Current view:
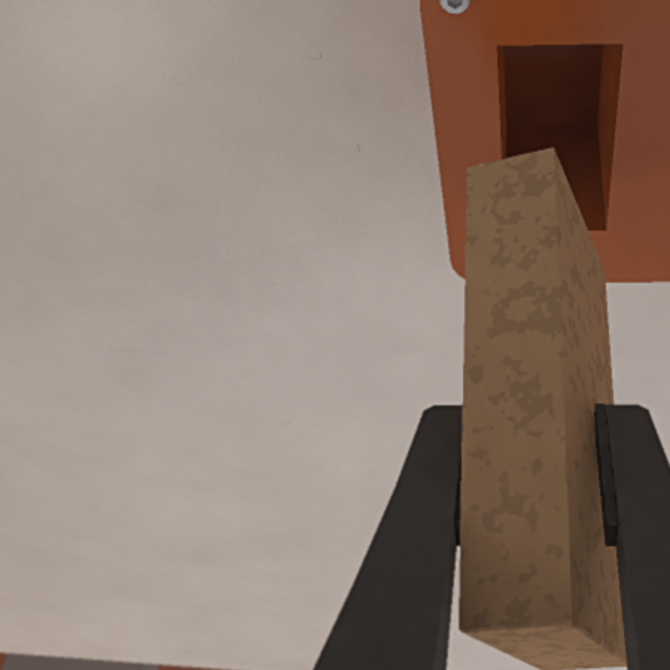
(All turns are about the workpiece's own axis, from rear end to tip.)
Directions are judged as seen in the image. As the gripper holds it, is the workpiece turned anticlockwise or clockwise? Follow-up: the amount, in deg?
anticlockwise, 16.7 degrees
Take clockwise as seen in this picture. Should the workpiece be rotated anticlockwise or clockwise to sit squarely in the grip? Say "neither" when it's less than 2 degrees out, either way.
clockwise
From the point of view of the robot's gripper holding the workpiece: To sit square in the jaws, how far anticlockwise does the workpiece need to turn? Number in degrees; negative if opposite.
-16.7
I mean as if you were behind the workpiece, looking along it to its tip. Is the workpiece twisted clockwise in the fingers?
no
